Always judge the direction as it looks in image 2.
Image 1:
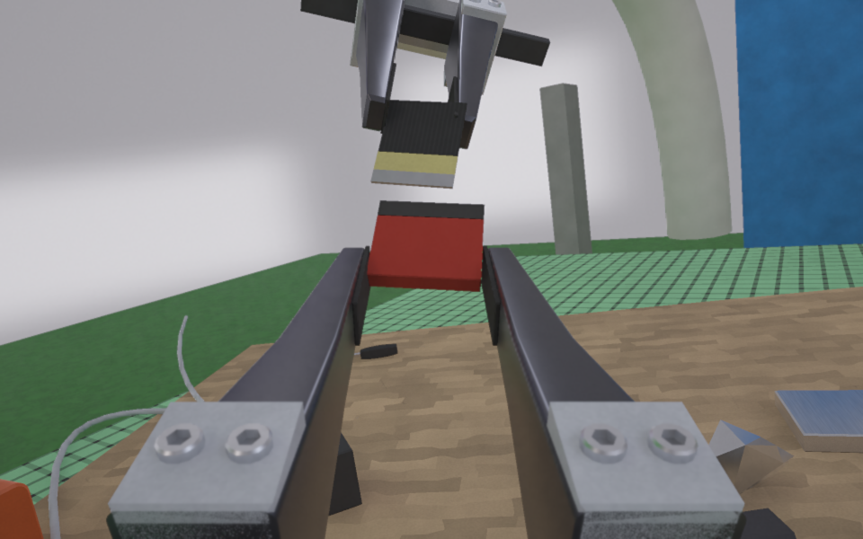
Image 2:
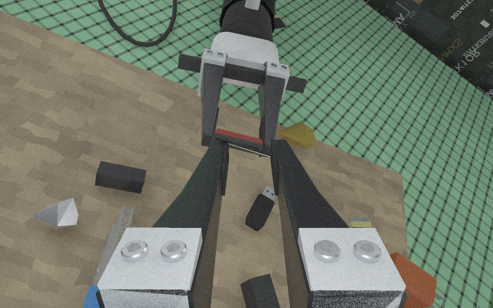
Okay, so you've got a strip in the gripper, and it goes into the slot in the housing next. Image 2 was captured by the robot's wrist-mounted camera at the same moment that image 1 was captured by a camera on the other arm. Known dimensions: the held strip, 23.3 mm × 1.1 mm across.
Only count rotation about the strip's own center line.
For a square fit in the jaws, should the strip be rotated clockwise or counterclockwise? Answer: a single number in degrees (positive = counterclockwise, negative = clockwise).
18
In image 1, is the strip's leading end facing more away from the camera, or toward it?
Toward
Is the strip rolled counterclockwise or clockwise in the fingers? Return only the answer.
Clockwise
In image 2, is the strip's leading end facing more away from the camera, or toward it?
Away
